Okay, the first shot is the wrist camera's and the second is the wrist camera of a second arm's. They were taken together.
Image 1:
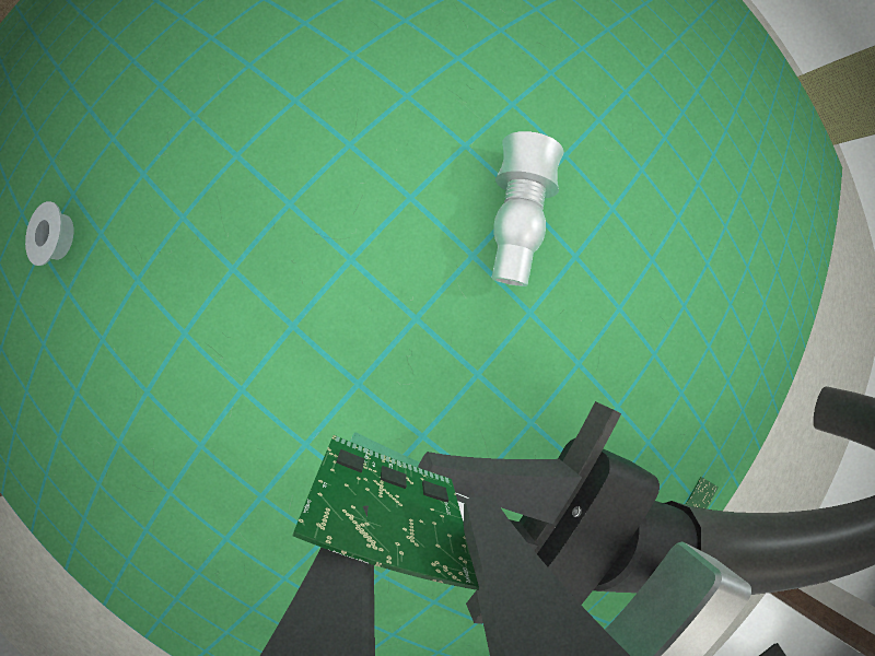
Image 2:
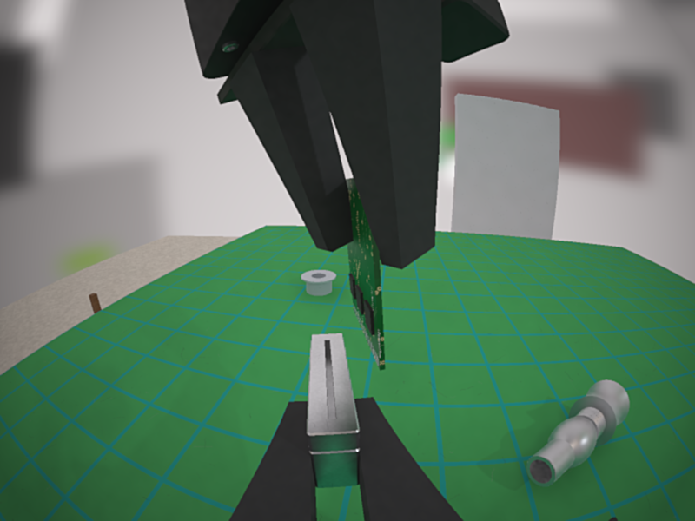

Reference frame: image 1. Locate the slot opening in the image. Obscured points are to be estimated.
[407, 497]

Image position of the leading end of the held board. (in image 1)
[392, 460]

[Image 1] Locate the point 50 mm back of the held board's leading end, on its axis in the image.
[390, 558]

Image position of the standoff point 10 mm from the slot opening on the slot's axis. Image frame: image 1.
[408, 510]

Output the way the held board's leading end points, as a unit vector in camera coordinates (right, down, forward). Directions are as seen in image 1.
[-0.09, -0.12, 0.99]

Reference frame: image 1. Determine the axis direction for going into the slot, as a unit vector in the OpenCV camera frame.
[-0.09, -0.04, 0.99]

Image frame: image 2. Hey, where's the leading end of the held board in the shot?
[366, 334]

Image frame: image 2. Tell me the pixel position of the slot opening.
[329, 371]

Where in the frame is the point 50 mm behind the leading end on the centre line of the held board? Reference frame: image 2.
[354, 188]

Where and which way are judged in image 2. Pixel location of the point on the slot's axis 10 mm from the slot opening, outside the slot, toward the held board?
[327, 345]

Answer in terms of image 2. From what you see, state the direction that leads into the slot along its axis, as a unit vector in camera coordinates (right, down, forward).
[0.02, 0.97, 0.23]

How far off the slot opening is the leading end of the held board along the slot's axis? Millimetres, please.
6.2 mm

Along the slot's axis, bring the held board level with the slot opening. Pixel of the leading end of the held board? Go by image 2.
[366, 349]

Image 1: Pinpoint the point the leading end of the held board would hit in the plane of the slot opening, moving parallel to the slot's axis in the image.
[393, 453]

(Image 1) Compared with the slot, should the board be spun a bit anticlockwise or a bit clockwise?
clockwise

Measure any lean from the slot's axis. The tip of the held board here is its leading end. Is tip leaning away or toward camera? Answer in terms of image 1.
toward

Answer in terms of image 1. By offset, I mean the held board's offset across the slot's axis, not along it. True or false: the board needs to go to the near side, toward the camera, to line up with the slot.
False

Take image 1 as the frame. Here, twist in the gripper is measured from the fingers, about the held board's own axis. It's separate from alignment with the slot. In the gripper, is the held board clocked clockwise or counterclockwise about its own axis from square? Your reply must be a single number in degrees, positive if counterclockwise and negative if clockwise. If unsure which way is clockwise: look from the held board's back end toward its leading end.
-27
